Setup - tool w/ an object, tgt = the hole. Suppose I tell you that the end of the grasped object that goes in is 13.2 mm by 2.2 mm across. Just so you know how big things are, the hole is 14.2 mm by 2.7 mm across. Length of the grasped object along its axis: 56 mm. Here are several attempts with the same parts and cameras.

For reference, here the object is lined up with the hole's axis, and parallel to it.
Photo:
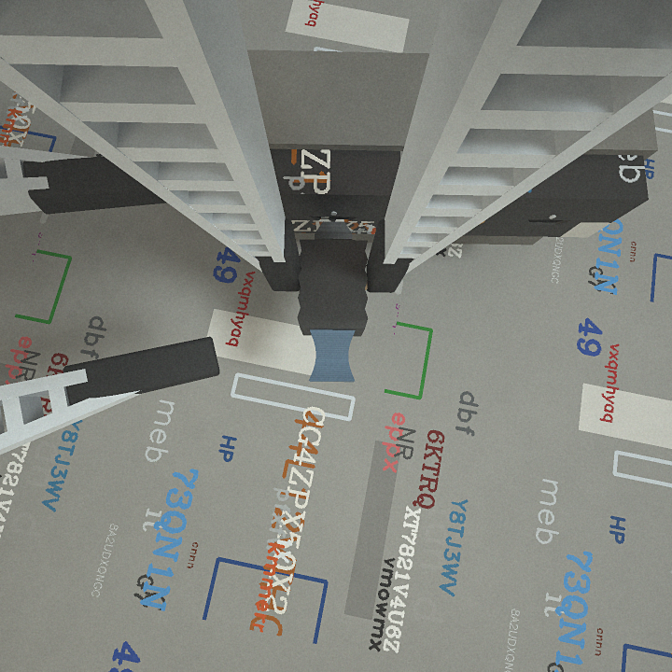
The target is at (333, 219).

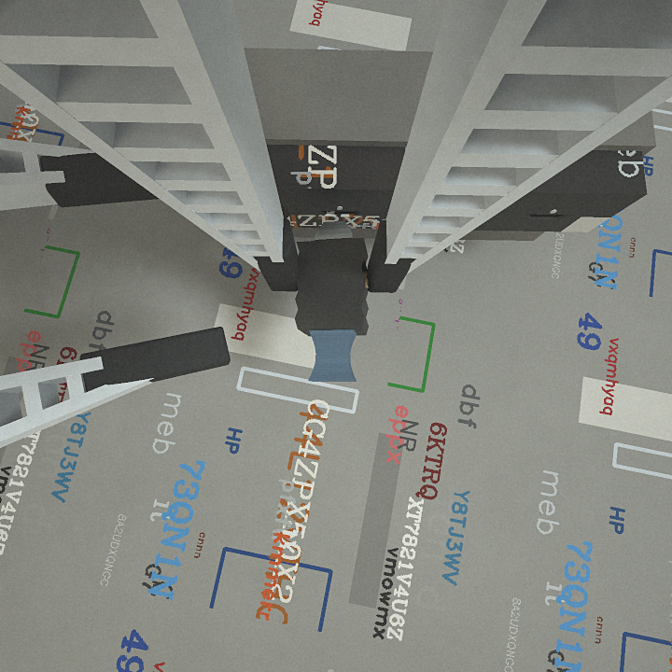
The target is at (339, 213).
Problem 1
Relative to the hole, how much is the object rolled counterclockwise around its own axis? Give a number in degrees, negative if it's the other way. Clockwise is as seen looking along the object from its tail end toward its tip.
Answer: +10.2

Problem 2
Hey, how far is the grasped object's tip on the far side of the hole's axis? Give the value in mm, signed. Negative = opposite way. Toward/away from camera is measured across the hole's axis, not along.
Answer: -2.6

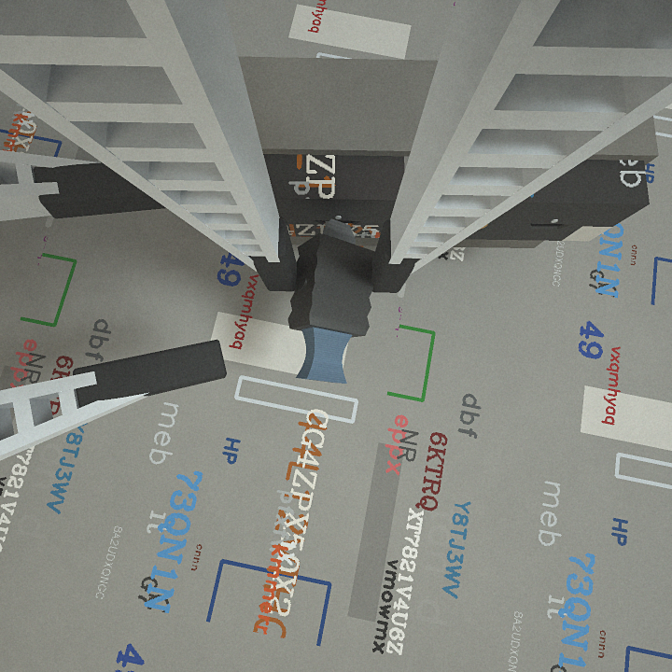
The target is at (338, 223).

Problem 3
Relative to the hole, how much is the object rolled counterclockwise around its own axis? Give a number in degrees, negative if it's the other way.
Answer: -29.1

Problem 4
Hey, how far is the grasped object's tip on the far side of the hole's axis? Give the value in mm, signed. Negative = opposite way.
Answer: -1.9

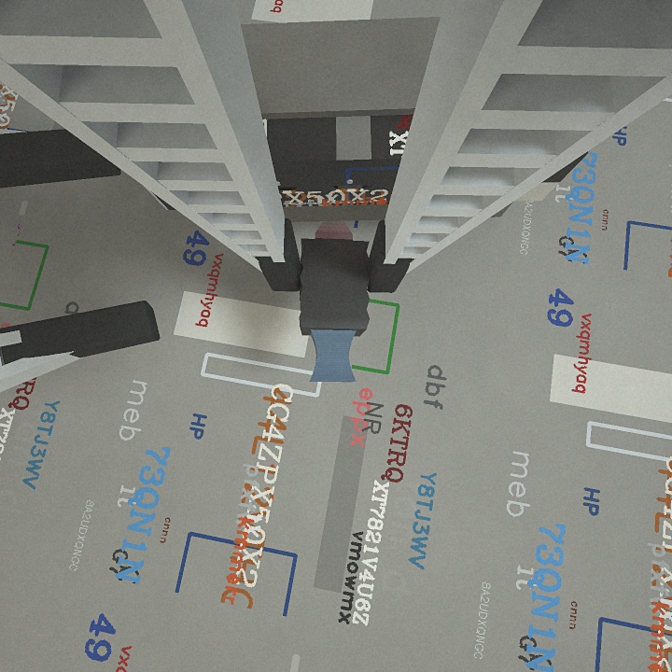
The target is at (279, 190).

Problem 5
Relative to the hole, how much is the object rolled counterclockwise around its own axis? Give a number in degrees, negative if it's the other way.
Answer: -6.5

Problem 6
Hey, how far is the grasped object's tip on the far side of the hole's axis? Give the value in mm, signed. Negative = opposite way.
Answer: -1.8

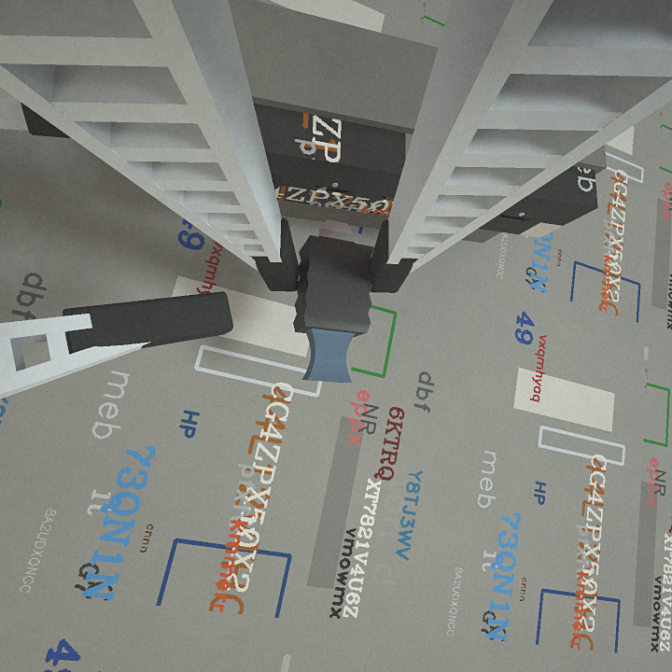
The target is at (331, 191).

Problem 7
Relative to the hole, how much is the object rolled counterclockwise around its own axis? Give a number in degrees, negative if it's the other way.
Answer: -3.6

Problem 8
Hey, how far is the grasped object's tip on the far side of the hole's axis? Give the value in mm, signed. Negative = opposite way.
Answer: -0.3

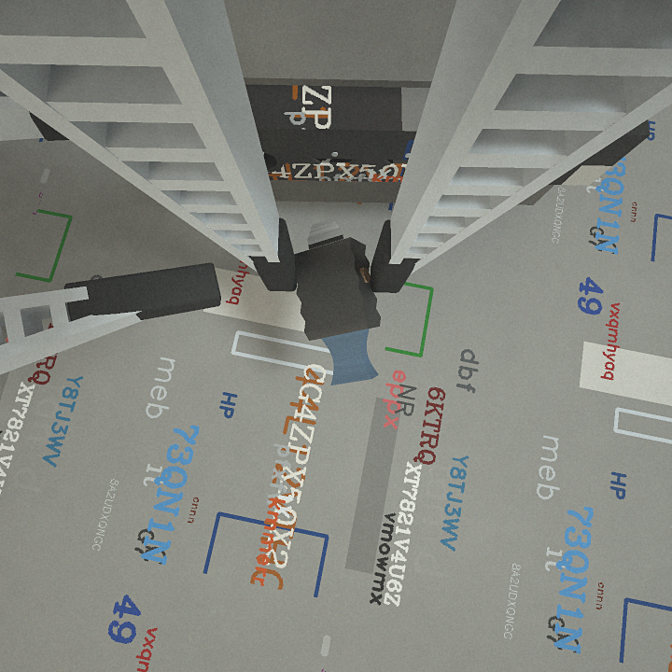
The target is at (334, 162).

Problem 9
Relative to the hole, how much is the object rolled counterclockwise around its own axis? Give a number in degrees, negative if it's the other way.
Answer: +23.2

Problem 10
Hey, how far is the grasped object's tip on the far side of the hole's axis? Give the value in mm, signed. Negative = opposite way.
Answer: +0.6
